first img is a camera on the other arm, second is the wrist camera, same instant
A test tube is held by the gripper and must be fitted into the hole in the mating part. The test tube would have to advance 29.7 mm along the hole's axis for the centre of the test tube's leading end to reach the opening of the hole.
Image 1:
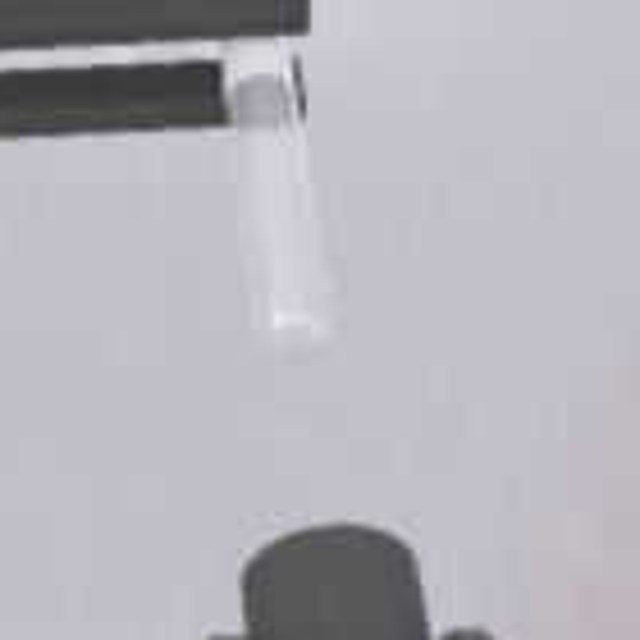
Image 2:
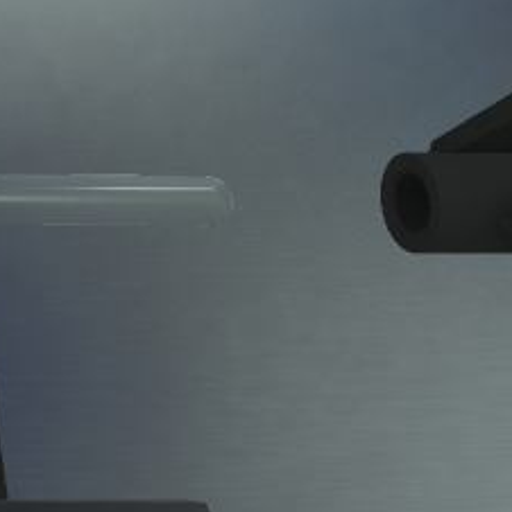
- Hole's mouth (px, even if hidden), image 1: (329, 579)
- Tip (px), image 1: (297, 353)
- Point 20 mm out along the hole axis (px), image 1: (306, 421)
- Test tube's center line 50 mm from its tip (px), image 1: (257, 68)
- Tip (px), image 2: (230, 201)
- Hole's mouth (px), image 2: (408, 202)
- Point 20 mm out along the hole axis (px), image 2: (288, 201)
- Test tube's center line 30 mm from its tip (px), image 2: (50, 199)
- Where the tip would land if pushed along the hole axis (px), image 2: (408, 202)
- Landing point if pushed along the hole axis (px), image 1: (329, 579)
